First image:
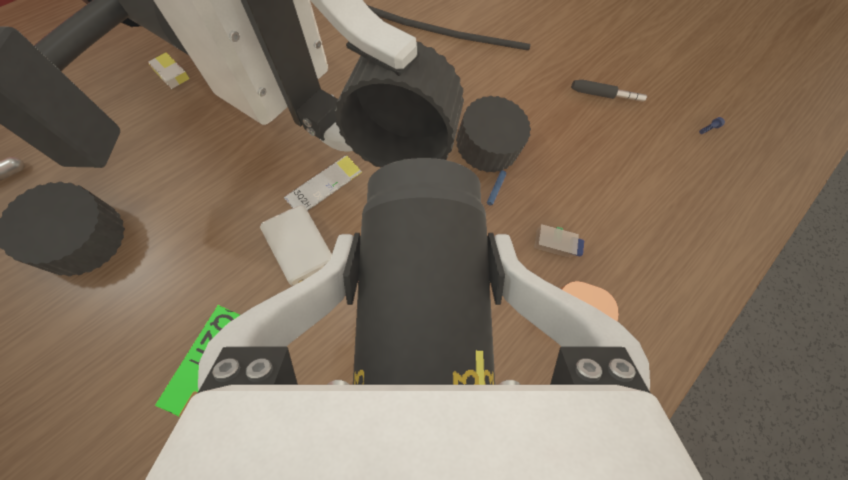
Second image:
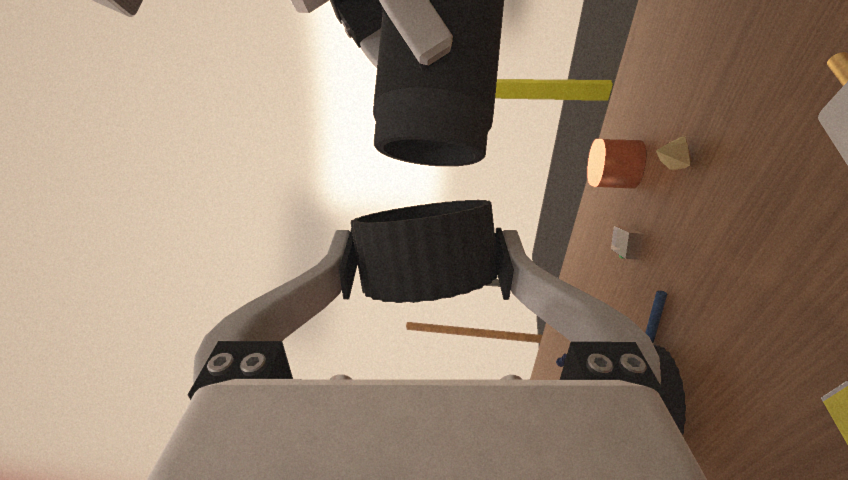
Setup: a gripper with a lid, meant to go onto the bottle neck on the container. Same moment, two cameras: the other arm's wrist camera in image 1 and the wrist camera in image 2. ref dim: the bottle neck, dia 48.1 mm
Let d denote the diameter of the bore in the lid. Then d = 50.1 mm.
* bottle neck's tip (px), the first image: (423, 185)
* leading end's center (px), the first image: (393, 132)
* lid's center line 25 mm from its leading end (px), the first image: (406, 96)
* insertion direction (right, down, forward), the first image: [0.00, 0.95, -0.32]
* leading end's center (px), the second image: (420, 210)
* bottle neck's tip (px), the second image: (429, 153)
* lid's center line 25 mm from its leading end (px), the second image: (429, 271)
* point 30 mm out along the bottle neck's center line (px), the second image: (422, 222)
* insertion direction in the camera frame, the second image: [0.10, -0.99, 0.04]
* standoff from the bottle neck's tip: 2.63 cm
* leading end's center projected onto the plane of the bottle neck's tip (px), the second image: (427, 144)
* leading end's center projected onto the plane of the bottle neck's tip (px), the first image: (392, 184)
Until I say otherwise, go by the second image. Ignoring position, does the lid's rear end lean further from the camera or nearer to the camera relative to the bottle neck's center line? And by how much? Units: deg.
further, 12°
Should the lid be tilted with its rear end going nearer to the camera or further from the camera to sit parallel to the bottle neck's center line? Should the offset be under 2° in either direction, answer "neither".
nearer
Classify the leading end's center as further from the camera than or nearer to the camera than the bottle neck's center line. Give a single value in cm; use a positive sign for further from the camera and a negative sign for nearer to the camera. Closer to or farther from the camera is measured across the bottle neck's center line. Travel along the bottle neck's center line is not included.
-1.36
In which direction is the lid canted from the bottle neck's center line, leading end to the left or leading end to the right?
left
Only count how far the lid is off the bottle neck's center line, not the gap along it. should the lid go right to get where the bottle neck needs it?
yes
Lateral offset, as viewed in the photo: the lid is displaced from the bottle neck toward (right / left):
Left
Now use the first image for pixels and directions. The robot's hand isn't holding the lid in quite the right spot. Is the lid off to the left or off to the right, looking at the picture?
It's off to the left.
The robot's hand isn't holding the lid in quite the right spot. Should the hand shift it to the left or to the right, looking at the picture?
It should shift it to the right.
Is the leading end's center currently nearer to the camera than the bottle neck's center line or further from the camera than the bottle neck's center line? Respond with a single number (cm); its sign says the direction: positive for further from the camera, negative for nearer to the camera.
-0.03
